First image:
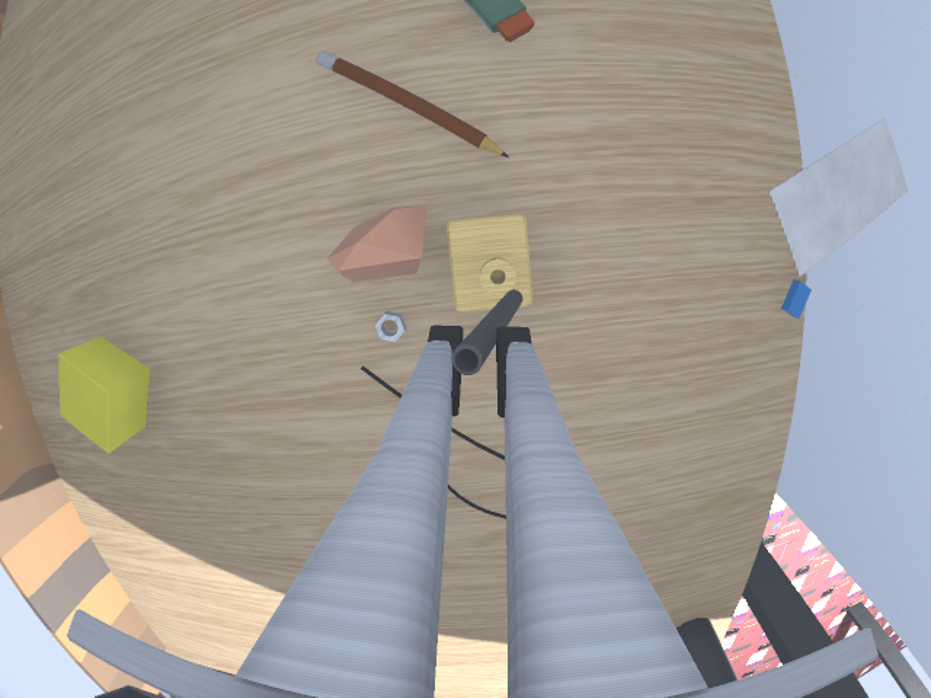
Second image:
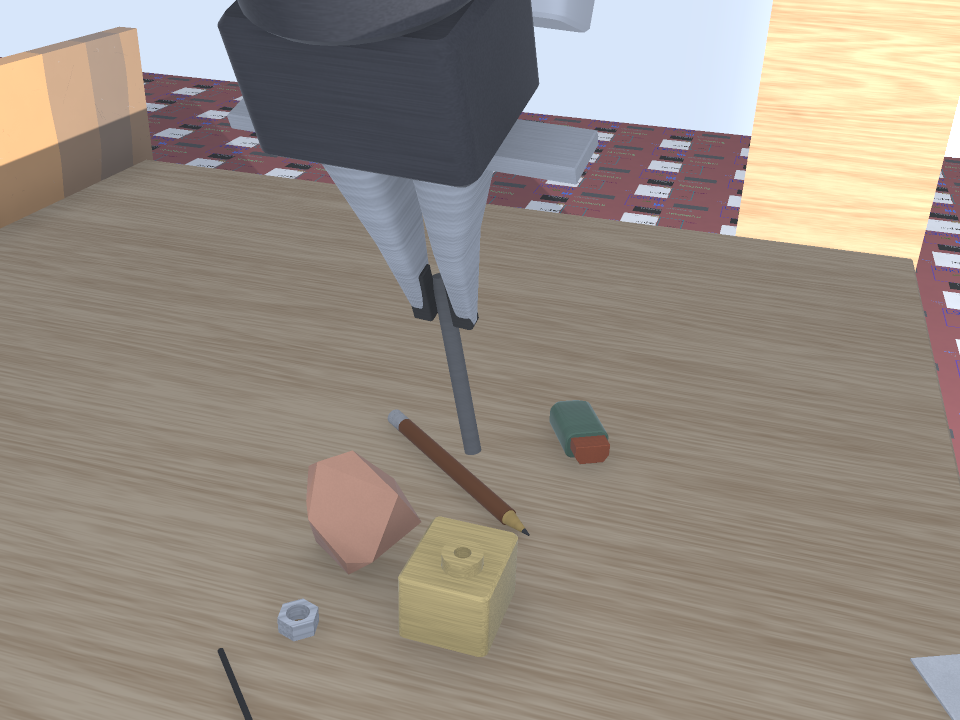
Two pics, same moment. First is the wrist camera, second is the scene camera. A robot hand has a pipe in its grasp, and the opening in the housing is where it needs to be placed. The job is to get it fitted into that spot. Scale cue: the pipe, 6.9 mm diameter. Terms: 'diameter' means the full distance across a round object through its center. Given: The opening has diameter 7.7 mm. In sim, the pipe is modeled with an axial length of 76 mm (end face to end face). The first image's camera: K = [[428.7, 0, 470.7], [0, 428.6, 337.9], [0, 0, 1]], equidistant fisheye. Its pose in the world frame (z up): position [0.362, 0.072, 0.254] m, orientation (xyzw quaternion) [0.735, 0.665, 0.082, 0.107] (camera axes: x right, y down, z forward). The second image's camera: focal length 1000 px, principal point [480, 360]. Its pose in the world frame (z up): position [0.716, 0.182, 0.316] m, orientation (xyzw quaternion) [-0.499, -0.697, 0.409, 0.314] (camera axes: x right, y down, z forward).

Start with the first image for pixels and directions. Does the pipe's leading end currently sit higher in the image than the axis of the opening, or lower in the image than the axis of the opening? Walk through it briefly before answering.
Tip at [513, 298], opening at [498, 277]
Gap along the axis ≈ 54.3 mm
Pushed straight in, it lands at [505, 279]
Its miss has a component of 2.6 px down in the image
Scale that way ≈ 1.96 px/mm
Offset = 2.6 / 1.96 = 1.3 mm
Final answer: Lower
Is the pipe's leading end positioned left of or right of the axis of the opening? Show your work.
Tip at [513, 298], opening at [498, 277]
Gap along the axis ≈ 54.3 mm
Pushed straight in, it lands at [505, 279]
Its miss has a component of 7.7 px right
Scale that way ≈ 1.98 px/mm
Offset = 7.7 / 1.98 = 3.9 mm
Final answer: Right
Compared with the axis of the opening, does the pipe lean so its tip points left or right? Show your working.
Tip at [513, 298]
50 mm back along its center line: [489, 330]
If it were straight, that would be at [527, 331]
The difference has a component of 38.4 px left
At about 3.71 px/mm, that's 38.4 / 3.71 = 10.4 mm
Its back end leans asin(10.4 / 50) = 12° that way, so its tip points right
Final answer: Right
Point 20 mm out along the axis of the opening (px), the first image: [499, 282]
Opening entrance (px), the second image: [462, 552]
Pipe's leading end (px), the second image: [473, 450]
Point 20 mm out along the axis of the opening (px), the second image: [463, 515]
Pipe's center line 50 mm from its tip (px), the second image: [451, 337]
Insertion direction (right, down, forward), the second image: [-0.03, 0.88, 0.47]
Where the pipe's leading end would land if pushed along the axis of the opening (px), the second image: [469, 556]
